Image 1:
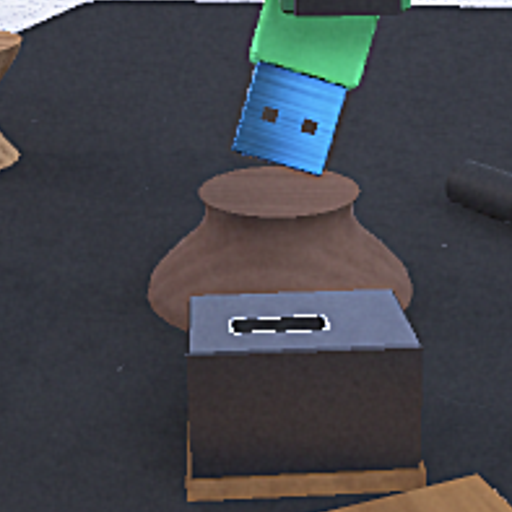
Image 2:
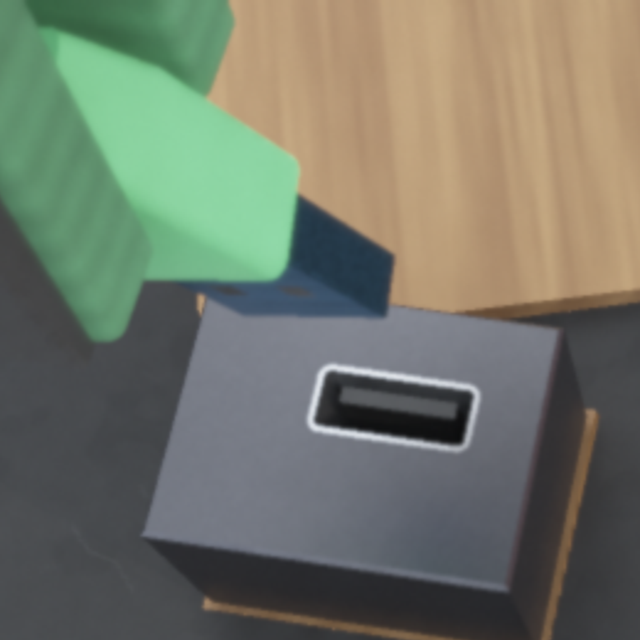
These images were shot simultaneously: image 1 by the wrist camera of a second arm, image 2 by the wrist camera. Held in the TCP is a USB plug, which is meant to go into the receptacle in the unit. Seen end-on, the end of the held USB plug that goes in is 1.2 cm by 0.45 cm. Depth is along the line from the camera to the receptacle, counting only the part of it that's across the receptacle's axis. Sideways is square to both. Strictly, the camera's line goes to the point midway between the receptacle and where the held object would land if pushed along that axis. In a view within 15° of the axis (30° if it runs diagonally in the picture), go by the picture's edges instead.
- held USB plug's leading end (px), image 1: (275,163)
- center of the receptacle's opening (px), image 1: (278,324)
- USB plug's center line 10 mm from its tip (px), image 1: (297,89)
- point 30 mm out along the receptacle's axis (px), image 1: (275,102)
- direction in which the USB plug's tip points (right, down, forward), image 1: [-0.28, 0.96, 0.05]
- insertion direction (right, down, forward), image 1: [0.01, 0.96, 0.28]
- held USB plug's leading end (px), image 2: (318,286)
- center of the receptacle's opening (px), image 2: (394,408)
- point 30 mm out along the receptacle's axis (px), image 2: (287,206)
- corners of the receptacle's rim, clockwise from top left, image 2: (325,368), (476,390), (463,448), (311,426)
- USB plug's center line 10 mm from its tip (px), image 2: (223,233)
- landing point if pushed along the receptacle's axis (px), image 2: (391,420)
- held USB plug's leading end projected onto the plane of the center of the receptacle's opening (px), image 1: (278,321)
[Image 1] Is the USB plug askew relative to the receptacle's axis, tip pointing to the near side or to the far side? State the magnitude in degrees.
near side, 13.1 degrees
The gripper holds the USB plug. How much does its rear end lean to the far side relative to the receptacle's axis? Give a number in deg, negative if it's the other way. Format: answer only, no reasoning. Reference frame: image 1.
13.1
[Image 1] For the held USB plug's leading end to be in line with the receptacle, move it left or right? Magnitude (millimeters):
right, 0.1 mm
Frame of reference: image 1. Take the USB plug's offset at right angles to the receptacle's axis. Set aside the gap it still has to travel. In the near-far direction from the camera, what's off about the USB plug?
It's too far from the camera.
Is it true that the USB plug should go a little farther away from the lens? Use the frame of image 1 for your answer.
No
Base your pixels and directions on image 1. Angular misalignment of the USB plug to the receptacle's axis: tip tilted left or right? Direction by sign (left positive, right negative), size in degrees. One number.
17.2
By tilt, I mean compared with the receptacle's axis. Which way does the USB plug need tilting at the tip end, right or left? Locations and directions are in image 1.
Right
